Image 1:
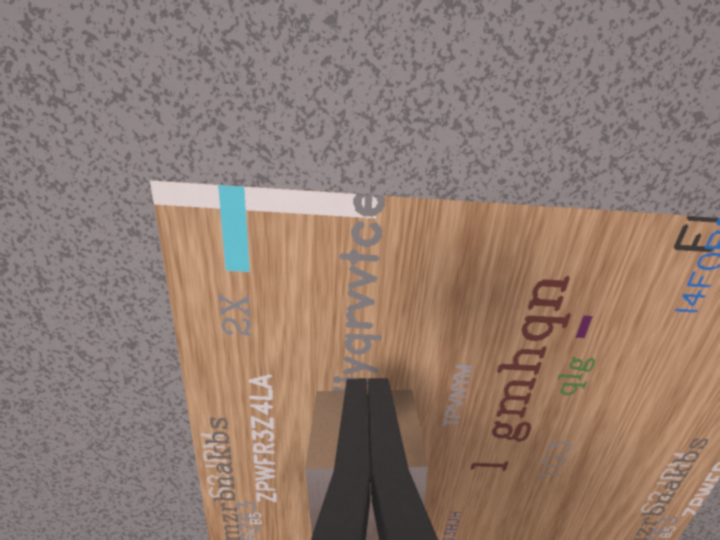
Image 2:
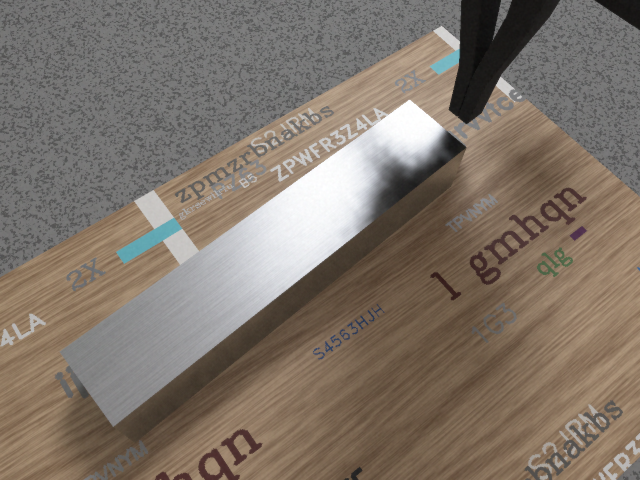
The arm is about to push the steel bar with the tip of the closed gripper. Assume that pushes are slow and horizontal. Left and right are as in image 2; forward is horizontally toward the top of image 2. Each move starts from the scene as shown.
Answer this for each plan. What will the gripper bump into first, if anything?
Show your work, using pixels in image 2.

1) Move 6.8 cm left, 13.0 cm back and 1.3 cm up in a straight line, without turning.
Path of the gripper's tip: (465, 111) to (322, 373)
Height above the table: 2.4 cm to 3.8 cm
After 1.6 cm, a finger hits the steel bar at (457, 139).
Answer: The steel bar

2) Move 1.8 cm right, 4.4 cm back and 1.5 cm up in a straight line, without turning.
Path of the gripper's tip: (465, 111) to (528, 171)
Height above the table: 2.4 cm to 3.9 cm
Nothing is in the way.
Answer: Nothing

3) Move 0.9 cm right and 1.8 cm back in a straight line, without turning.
Path of the gripper's tip: (465, 111) to (489, 142)
Height above the table: 2.4 cm to 2.4 cm
Nothing is in the way.
Answer: Nothing

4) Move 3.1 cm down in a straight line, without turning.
Path of the gripper's tip: (465, 111) to (450, 150)
Height above the table: 2.4 cm to -0.7 cm
After 2.5 cm, a finger hits the table at (460, 137).
Answer: The table

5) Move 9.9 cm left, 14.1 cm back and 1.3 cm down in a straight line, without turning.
Path of the gripper's tip: (465, 111) to (238, 422)
Height above the table: 2.4 cm to 1.1 cm
After 1.6 cm, a finger hits the steel bar at (453, 137).
Answer: The steel bar
